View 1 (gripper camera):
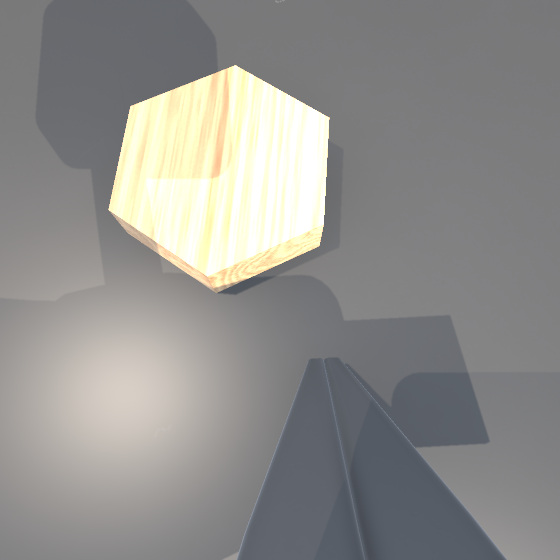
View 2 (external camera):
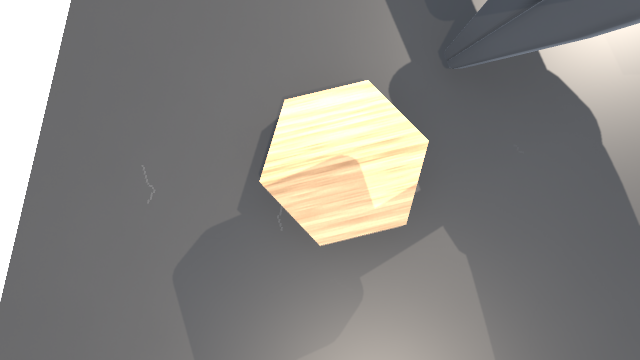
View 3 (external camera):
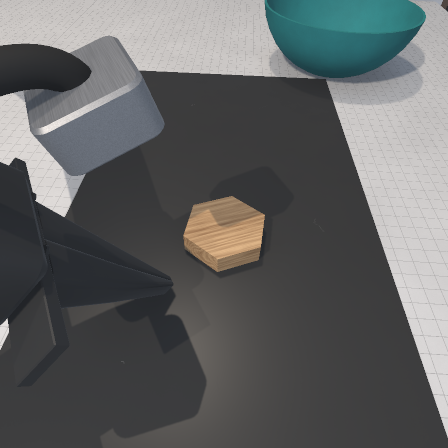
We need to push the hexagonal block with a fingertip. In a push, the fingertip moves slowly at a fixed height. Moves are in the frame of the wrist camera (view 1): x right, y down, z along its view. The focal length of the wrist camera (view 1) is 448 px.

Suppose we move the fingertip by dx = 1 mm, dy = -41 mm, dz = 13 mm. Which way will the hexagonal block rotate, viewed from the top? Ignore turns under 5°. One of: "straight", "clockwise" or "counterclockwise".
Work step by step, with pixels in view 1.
The push goes from [323, 371] to [324, 211].
In view 1, it goes mostly up.
The center of mass is at [225, 176]. Projected to the push's height, it's at [227, 181].
The push's line passes right of the center of mass.
Pushing up, right of the center of mass, turns it counterclockwise.
Answer: counterclockwise
